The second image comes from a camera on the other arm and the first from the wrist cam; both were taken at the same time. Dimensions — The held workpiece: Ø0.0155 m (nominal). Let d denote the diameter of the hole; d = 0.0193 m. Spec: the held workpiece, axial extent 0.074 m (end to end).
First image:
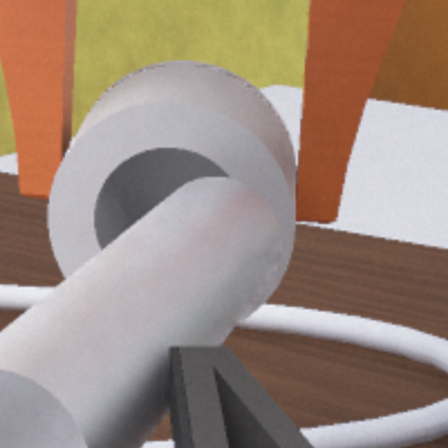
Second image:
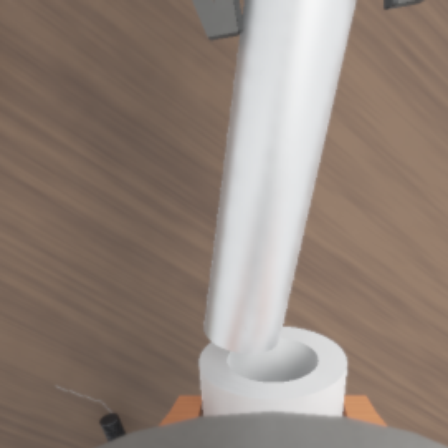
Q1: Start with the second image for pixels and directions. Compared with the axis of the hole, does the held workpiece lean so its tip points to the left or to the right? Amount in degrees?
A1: left, 10°
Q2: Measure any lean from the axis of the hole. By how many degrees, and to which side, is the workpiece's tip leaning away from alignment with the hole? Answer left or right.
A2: 10 degrees, left
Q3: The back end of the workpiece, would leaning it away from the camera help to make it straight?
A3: Yes
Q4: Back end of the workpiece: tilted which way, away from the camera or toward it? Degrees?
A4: Toward the camera, 4°
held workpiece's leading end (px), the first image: (218, 239)
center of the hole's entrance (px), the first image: (170, 222)
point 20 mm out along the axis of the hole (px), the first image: (155, 278)
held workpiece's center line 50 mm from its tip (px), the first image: (91, 369)
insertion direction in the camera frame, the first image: [0.15, -0.15, 0.98]
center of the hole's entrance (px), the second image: (273, 358)
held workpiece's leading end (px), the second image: (241, 332)
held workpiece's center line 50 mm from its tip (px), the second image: (292, 41)
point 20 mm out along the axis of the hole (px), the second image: (273, 266)
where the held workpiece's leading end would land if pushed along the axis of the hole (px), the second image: (242, 359)
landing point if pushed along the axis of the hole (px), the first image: (221, 223)
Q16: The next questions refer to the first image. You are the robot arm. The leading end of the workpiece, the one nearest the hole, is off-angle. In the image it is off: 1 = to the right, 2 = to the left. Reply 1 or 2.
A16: 1
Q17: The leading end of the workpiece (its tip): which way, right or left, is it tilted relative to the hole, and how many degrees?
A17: Right, 11°
